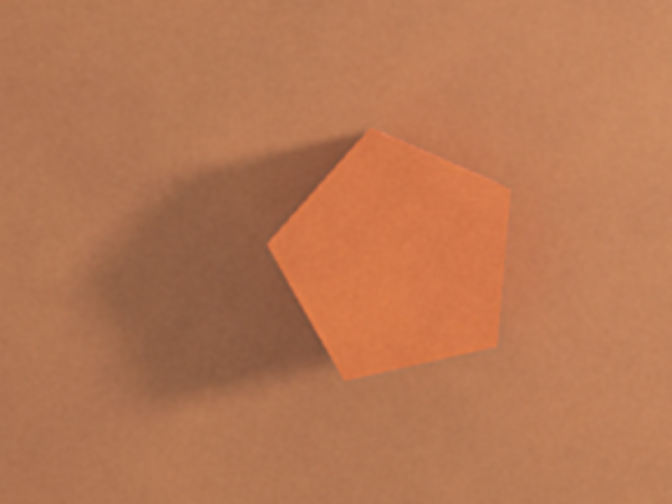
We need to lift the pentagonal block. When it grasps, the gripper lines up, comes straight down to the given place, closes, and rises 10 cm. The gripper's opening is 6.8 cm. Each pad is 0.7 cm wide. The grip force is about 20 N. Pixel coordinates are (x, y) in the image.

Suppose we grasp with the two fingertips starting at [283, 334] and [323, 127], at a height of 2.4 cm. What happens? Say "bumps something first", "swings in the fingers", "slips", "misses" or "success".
slips
